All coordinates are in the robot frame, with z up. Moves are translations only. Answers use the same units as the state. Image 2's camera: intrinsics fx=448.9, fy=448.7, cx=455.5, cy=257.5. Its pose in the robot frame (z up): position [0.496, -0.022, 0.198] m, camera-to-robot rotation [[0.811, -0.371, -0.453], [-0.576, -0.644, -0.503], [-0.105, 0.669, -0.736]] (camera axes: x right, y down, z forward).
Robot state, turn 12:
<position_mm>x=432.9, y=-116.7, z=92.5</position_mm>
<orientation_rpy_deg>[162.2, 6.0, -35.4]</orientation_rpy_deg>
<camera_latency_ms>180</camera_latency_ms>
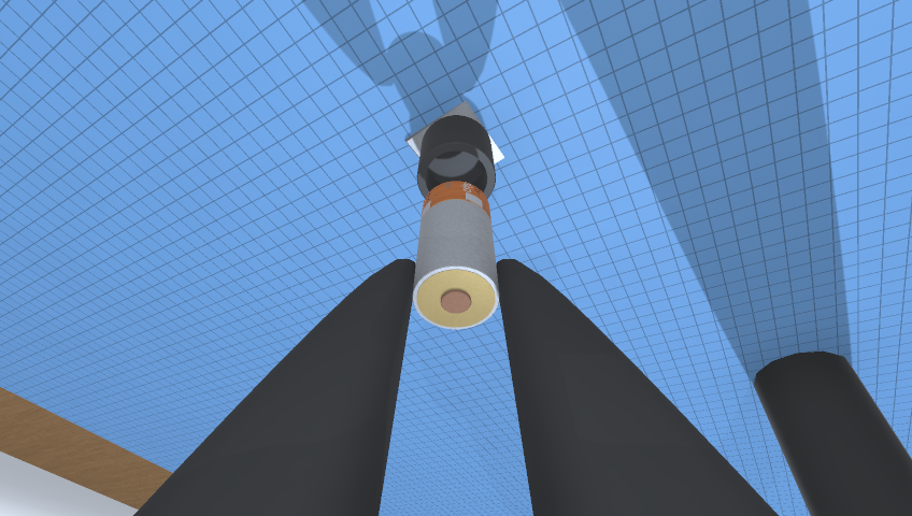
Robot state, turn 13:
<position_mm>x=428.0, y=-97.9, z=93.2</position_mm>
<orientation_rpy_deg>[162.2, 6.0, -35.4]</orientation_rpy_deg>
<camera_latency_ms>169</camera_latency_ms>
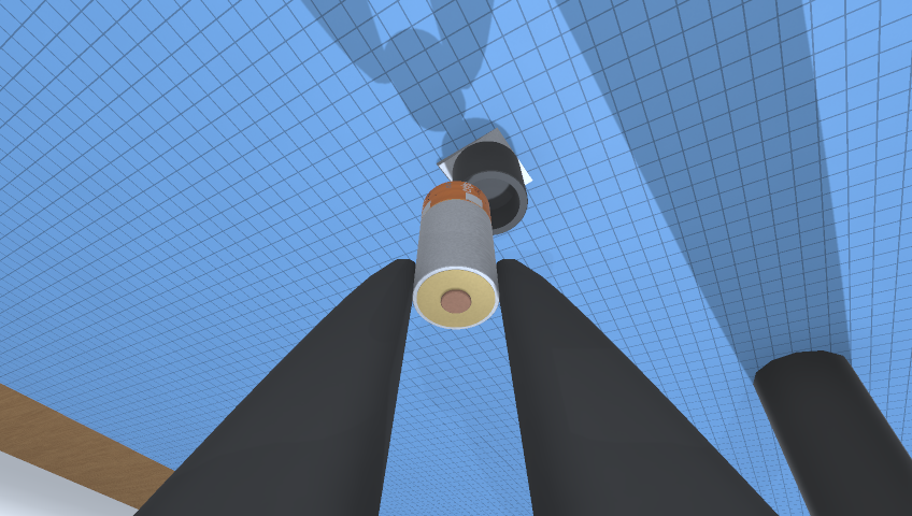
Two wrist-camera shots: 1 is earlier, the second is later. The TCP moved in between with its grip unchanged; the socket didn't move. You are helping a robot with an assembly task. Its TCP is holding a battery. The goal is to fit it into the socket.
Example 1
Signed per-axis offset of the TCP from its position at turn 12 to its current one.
x=-4.9, y=18.8, z=0.7
